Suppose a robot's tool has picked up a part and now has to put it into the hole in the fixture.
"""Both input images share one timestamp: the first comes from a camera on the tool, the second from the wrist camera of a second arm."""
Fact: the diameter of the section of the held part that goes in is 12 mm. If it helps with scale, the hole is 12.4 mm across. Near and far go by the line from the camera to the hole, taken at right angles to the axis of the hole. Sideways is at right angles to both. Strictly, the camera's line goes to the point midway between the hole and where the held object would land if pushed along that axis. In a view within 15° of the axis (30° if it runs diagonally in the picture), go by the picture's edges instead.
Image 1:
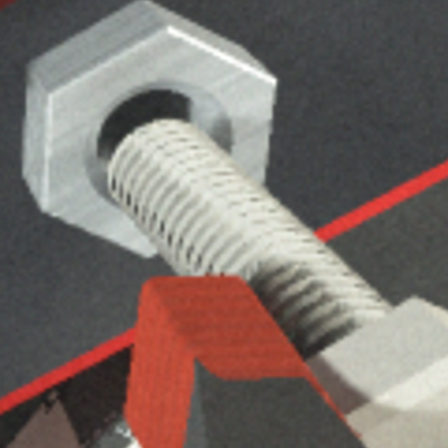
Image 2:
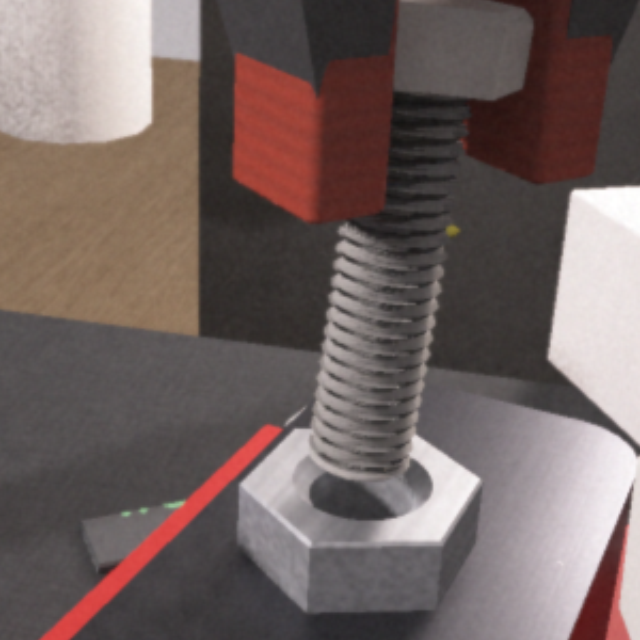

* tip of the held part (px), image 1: (158, 166)
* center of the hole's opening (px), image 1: (158, 148)
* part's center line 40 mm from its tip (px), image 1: (367, 382)
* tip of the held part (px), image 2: (358, 457)
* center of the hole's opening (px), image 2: (362, 480)
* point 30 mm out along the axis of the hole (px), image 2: (379, 238)
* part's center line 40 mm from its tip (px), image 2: (413, 113)
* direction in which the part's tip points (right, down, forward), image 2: [-0.13, 0.93, 0.35]
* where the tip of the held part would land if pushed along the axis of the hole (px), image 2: (356, 484)
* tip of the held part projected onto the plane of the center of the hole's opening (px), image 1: (147, 151)
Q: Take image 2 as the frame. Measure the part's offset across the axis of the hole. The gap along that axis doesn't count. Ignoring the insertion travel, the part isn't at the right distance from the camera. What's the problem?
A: It's too close to the camera.
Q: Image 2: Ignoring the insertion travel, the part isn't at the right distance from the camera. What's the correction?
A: Move it farther from the camera.
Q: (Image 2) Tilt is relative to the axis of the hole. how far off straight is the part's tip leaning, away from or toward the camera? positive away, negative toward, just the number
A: -3.7°
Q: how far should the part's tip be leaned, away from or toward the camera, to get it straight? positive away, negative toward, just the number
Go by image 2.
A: +3.7°
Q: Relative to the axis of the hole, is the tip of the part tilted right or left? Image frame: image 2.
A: left
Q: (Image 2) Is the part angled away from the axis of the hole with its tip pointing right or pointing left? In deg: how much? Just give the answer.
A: left, 4.7 deg
